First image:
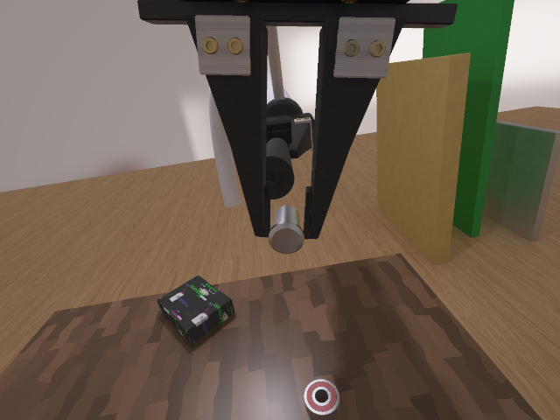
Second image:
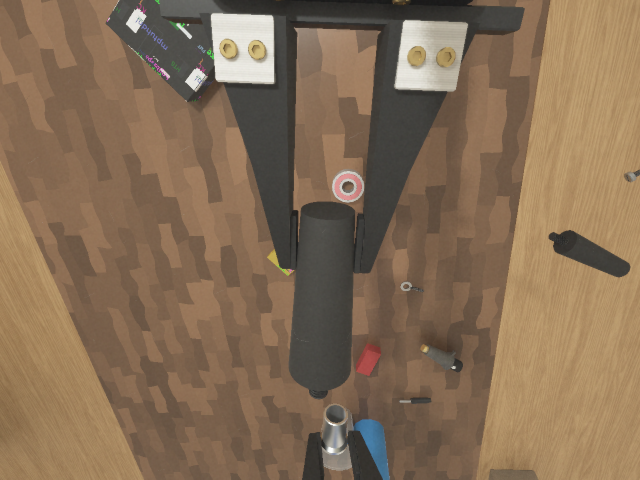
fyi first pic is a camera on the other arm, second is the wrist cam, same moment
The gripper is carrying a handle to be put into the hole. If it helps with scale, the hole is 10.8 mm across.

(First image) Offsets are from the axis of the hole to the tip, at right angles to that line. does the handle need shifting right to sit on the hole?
yes
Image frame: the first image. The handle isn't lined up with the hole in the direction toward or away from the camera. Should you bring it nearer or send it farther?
Farther
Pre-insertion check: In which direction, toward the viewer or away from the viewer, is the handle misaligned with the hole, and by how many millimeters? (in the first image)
Toward the viewer, 5.1 mm
